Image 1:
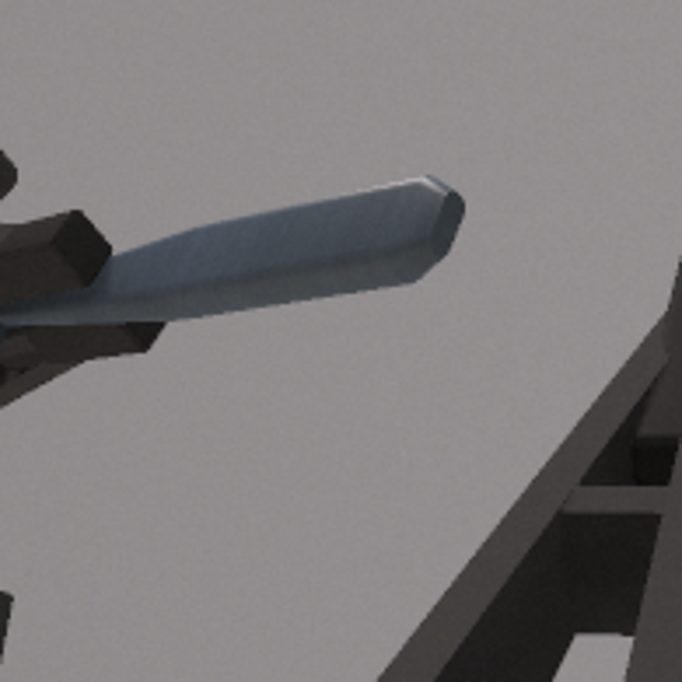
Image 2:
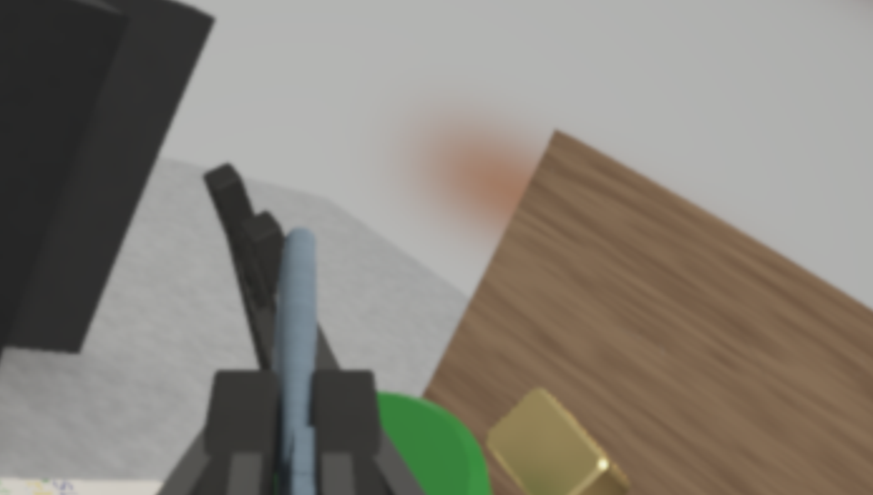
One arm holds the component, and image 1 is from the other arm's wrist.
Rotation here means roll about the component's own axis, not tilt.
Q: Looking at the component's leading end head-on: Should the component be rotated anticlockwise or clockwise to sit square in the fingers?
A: Clockwise

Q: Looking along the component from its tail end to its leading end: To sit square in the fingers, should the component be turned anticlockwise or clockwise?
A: Anticlockwise
